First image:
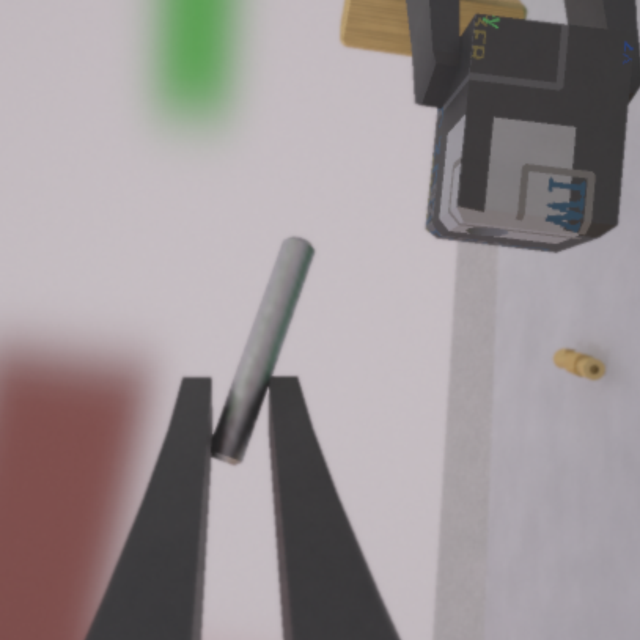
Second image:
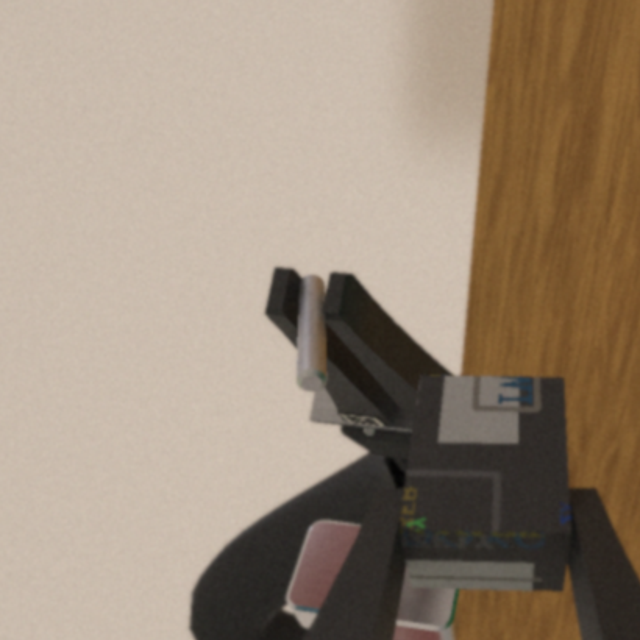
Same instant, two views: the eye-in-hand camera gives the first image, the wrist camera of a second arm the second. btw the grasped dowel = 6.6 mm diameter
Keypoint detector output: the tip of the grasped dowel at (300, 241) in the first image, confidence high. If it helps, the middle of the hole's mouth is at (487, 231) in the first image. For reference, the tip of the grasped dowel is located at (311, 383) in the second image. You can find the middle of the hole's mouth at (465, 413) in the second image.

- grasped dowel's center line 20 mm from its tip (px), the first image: (266, 339)
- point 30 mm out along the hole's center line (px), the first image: (471, 391)
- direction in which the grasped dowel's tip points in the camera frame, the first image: [0.33, -0.92, 0.21]
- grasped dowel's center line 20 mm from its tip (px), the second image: (311, 332)
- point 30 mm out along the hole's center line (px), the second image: (472, 319)
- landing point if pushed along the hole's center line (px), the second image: (306, 402)
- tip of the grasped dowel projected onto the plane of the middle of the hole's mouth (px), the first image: (304, 213)

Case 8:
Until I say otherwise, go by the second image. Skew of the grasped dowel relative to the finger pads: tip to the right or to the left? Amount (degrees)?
20° right

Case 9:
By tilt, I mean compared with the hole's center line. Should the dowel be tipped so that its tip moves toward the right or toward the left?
Its tip should move toward the left.

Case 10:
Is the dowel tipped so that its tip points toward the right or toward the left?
Its tip points toward the right.

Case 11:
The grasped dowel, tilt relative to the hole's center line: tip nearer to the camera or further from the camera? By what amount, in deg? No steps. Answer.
11° nearer

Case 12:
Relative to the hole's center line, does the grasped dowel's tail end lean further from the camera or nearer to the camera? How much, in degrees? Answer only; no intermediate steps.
11° further

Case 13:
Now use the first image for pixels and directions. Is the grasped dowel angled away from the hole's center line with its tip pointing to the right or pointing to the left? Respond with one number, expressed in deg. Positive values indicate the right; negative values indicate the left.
+11

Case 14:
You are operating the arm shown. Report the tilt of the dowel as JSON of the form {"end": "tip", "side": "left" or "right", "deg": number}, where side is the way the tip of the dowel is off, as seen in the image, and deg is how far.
{"end": "tip", "side": "right", "deg": 11}

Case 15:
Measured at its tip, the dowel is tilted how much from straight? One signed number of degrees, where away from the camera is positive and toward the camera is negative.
+11°

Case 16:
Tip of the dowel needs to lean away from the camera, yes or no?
No
